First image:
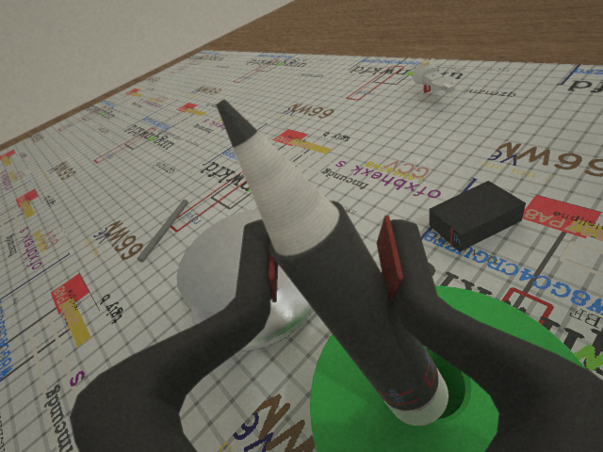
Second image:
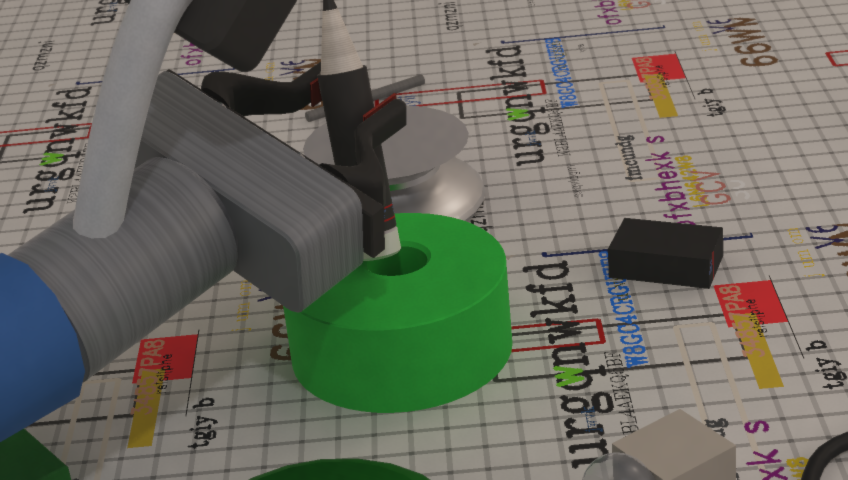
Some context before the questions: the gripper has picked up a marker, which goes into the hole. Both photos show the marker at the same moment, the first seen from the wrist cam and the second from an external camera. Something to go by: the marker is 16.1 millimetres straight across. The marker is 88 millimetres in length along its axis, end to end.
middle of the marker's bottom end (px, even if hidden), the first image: (418, 395)
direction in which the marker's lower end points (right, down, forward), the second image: [0.18, 0.96, 0.20]
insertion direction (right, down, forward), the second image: [0.09, 0.87, 0.49]
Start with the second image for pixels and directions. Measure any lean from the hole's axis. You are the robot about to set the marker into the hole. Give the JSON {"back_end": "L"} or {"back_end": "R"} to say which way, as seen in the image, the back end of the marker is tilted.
{"back_end": "L"}
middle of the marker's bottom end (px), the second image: (377, 255)
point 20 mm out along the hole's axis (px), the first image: (425, 344)
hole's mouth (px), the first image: (426, 378)
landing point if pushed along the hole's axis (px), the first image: (418, 399)
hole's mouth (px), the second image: (396, 258)
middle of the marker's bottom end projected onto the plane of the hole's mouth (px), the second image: (378, 261)
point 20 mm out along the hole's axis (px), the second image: (390, 204)
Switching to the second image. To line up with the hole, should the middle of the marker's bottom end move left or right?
right
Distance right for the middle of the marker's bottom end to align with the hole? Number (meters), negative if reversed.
+0.0061
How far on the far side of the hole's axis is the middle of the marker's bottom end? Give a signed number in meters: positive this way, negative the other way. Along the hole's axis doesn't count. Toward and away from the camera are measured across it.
-0.0010
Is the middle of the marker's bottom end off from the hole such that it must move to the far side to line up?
yes
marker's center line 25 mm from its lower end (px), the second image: (363, 180)
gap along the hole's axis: 0.0025 m
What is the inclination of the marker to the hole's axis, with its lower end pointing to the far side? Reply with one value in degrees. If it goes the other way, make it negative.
-18
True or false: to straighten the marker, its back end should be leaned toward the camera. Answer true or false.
true
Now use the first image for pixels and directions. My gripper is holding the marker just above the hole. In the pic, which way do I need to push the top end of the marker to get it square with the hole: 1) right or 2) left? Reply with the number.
1
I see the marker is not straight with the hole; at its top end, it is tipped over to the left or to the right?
It is tipped to the left.
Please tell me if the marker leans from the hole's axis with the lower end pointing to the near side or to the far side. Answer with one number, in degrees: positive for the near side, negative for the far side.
+6
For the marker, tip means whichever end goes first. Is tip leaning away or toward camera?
toward
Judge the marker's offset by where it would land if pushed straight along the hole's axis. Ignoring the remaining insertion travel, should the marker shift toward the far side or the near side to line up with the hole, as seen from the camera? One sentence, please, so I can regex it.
It should shift toward the far side.
